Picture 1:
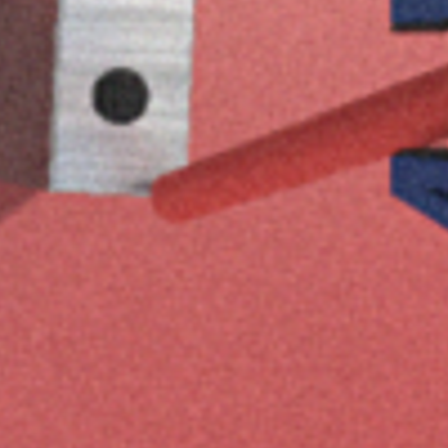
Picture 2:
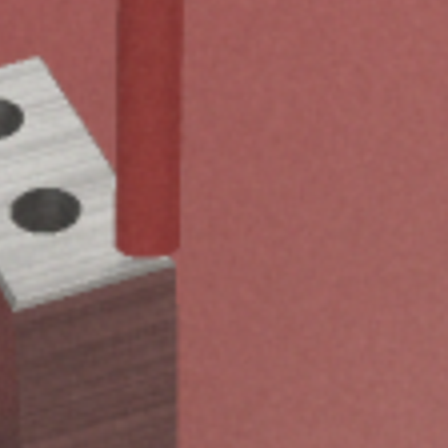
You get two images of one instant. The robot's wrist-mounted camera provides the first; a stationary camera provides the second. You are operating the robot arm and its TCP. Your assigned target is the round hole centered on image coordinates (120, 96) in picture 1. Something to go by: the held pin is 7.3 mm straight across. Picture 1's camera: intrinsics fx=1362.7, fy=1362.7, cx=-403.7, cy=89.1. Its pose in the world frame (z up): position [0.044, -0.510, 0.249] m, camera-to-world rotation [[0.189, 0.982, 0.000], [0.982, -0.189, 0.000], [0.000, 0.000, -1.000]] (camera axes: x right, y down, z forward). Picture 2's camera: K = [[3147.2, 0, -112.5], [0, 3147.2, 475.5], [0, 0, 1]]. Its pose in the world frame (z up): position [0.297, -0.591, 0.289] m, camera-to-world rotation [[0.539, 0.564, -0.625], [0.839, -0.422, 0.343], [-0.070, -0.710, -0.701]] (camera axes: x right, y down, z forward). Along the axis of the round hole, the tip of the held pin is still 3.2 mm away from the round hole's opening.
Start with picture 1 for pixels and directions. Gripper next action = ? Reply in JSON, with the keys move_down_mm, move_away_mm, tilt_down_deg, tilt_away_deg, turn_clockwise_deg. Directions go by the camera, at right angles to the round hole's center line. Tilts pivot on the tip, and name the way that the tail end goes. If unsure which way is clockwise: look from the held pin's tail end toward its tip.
{"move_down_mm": -13.7, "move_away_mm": -7.8, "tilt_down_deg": 17, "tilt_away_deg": -8, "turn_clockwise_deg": 0}
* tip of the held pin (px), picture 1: (173, 198)
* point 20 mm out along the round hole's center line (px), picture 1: (179, 97)
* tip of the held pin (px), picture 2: (146, 246)
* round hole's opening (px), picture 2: (45, 210)
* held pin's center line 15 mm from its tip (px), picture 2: (148, 120)
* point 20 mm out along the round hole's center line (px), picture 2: (39, 73)
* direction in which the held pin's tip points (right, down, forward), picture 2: [0.02, 0.90, 0.45]
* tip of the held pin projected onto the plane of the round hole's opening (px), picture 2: (147, 267)
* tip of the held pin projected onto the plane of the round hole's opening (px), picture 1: (164, 196)

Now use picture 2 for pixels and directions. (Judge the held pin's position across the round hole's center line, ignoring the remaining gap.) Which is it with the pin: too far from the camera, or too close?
Too close to the camera, 10.7 mm.
